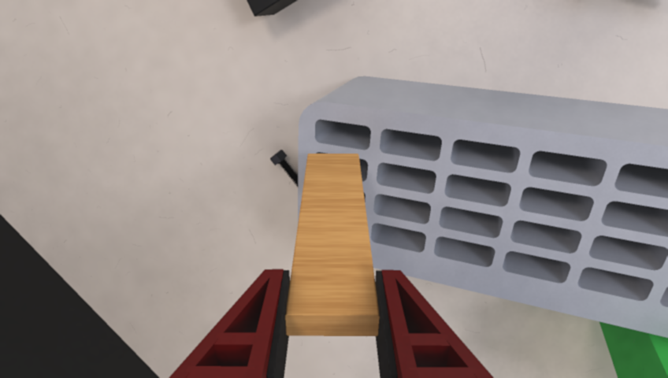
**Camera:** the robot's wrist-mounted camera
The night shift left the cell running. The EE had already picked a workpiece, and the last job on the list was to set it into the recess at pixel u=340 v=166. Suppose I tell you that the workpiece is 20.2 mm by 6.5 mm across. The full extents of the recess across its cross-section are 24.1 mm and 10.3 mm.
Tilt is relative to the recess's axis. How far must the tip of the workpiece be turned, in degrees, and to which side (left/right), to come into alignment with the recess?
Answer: 18.8 degrees, right

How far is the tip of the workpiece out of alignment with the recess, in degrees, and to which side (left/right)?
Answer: 18.8 degrees, left

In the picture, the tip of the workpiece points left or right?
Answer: left

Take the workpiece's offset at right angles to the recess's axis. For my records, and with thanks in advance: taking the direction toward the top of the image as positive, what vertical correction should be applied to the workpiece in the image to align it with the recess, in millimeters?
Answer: -7.0 mm

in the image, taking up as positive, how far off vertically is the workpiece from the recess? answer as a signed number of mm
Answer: +7.0 mm

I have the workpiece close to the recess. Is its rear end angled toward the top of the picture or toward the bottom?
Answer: Bottom

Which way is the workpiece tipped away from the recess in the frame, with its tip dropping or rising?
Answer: rising
